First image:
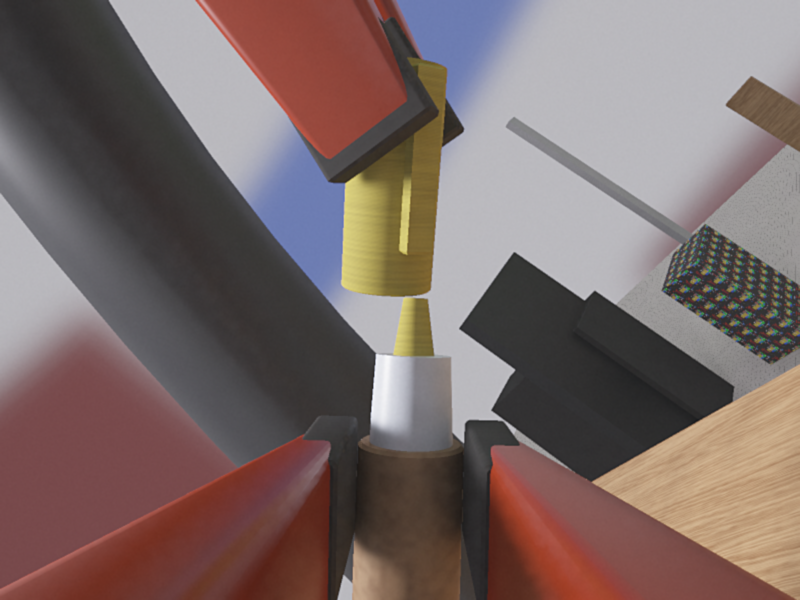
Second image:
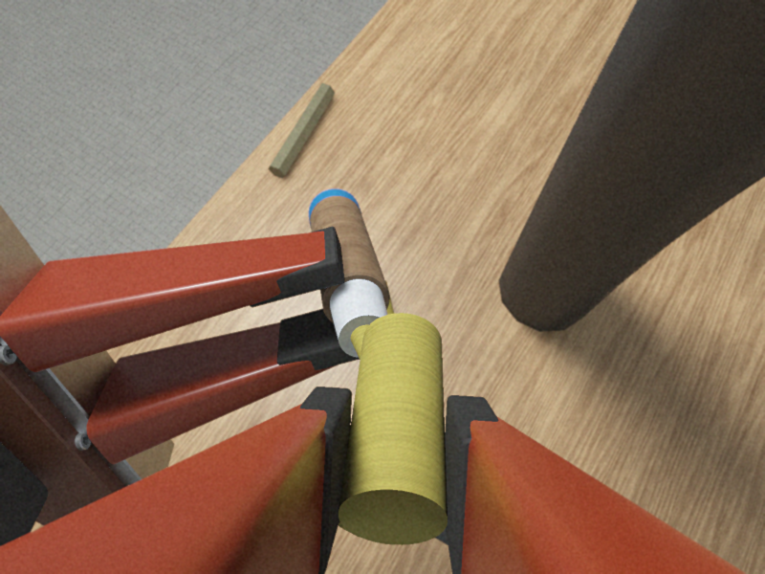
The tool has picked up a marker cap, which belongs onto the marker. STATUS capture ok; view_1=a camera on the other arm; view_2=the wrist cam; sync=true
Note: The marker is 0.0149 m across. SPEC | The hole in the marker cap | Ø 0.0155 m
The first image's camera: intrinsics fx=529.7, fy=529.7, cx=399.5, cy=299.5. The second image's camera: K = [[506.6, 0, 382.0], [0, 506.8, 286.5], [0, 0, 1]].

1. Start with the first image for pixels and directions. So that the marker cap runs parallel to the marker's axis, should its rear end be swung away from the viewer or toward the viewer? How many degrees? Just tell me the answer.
15° away

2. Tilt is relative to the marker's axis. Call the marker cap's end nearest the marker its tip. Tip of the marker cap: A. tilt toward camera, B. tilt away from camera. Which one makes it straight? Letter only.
A

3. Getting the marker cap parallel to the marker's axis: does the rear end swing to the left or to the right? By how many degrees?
2° left

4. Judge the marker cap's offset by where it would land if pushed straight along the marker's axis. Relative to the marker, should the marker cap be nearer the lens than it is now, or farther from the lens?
Nearer

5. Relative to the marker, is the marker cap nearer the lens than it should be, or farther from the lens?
Farther
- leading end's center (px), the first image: [386, 287]
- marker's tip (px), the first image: [415, 298]
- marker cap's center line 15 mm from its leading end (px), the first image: [390, 210]
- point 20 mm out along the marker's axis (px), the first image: [419, 189]
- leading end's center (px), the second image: [402, 341]
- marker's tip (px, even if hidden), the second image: [372, 363]
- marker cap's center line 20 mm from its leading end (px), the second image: [398, 415]
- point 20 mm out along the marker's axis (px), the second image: [388, 429]
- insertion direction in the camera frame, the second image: [-0.18, -0.53, 0.83]
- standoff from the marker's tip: 2 mm
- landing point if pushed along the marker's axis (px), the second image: [400, 335]
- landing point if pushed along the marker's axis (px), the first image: [385, 299]
